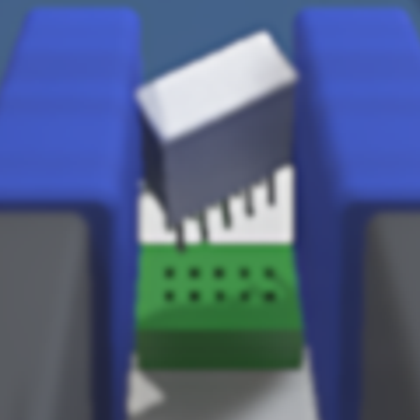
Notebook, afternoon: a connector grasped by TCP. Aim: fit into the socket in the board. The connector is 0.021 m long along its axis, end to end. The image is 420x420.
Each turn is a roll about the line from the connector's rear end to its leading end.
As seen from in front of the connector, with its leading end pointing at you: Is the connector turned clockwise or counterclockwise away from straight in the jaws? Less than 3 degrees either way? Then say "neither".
Clockwise

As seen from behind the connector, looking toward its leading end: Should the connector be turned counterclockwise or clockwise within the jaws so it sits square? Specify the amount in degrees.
Clockwise, 29 degrees

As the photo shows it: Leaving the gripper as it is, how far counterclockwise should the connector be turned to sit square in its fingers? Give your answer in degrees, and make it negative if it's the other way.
-29

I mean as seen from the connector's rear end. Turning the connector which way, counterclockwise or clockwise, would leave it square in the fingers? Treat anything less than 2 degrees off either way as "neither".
Clockwise
